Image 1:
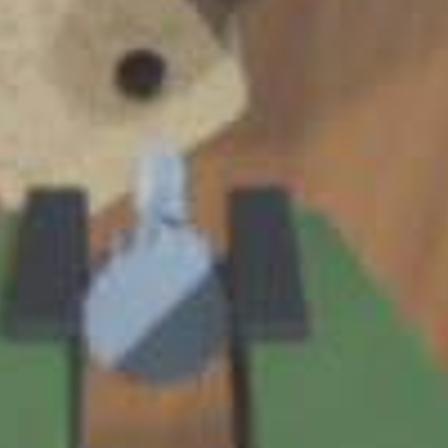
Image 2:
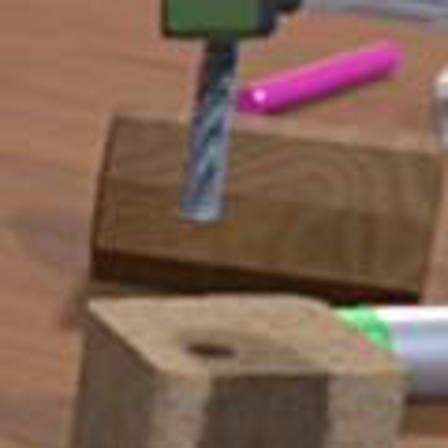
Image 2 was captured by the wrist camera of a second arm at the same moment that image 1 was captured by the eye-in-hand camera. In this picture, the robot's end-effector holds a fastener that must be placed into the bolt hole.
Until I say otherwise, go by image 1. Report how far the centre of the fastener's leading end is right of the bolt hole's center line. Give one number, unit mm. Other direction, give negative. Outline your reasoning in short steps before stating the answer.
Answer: Tip at [157, 166], bolt hole at [142, 75]
Gap along the axis ≈ 18.1 mm
Pushed straight in, it lands at [157, 111]
Its miss has a component of 15.4 px right
Scale that way ≈ 9.03 px/mm
Offset = 15.4 / 9.03 = 1.7 mm
Answer: 1.7

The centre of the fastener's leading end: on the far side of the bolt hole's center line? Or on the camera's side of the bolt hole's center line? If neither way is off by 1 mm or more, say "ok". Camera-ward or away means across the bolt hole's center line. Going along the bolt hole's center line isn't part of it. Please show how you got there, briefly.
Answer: Image 1: tip at [157, 166], bolt hole at [142, 75]
Image 2: tip at [196, 213], bolt hole at [211, 350]
Let g be the gap along the axis, d the offset away from image 1's camera, and s the offset to the right in image 1
s ≈ 1.7 mm
In image 1 it looks 8.9 mm out along the axis: 0.28 g + 0.96 d - 0.02 s = 8.9
In image 2 it looks 16.9 mm out along the axis: 0.95 g + 0.05 d - 0.31 s = 16.9
Solving: g = 18.1 mm, d = 4.0 mm
Answer: far side

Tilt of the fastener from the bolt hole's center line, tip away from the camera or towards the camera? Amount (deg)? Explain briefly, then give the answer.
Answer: Tip at [157, 166]
30 mm back along its center line: [157, 290]
If it were straight, that would be at [157, 290]
The difference has a component of 0.0 px towards the camera
At about 11.64 px/mm, that's 0.0 / 11.64 = 0.0 mm
Its tail end leans asin(0.0 / 30) = 0° that way
Answer: 0 degrees
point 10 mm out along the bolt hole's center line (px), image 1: [141, 103]
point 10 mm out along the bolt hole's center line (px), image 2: [222, 276]
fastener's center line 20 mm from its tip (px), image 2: [219, 59]
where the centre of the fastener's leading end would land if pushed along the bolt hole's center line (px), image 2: [177, 348]
